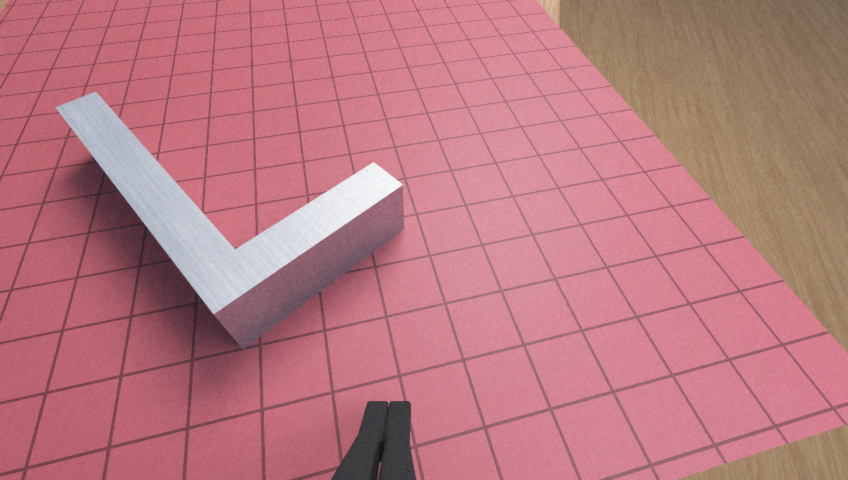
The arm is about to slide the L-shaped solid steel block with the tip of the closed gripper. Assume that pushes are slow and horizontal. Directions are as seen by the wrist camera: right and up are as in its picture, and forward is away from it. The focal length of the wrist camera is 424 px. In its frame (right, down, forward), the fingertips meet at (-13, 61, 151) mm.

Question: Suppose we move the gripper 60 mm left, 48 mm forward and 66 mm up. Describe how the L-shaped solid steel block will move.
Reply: It slides, and turns counterclockwise by about 5° (seen from above).
